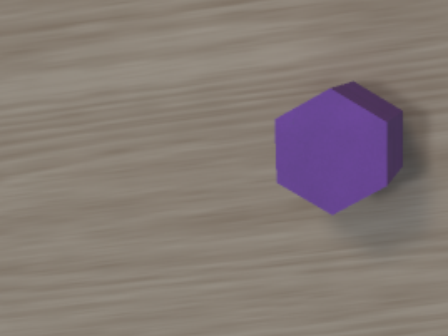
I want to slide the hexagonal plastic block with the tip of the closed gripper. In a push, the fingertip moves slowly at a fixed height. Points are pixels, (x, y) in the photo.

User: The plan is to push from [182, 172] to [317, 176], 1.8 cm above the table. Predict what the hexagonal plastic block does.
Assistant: It slides, and turns counterclockwise by about 15° (seen from above).
